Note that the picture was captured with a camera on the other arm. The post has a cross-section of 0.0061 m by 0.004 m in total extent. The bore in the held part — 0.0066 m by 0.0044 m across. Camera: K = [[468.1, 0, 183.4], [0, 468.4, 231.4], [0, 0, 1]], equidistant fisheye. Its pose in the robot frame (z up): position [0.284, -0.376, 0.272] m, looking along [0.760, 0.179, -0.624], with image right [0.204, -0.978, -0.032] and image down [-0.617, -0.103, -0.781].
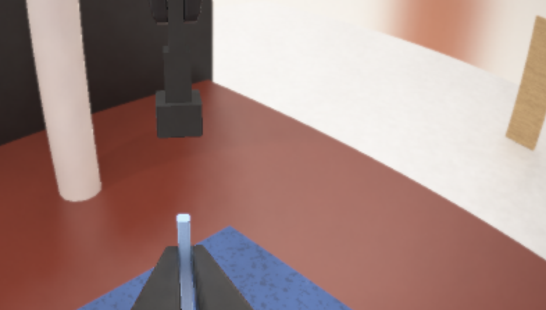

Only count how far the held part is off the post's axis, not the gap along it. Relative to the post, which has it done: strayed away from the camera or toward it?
away
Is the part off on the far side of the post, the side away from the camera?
Yes
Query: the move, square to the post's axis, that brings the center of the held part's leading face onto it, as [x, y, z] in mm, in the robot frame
[-3.5, -0.9, 0.8]
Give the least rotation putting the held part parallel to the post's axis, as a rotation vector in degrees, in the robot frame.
[-2, 8, 0]
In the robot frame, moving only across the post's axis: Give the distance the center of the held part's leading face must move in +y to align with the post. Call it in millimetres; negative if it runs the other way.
-1
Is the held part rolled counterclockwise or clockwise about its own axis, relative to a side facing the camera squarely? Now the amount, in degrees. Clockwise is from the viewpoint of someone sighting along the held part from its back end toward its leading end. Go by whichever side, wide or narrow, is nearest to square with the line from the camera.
1.0° counterclockwise
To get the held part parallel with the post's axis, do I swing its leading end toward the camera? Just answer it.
Yes
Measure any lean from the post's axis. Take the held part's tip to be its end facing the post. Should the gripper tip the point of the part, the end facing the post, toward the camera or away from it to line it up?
Toward the camera
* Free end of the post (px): (183, 217)
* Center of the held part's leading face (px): (179, 128)
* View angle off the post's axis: 66.3°
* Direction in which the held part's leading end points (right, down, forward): [0.03, 0.83, 0.56]
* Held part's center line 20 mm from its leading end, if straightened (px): (176, 61)
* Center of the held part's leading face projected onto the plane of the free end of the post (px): (182, 213)
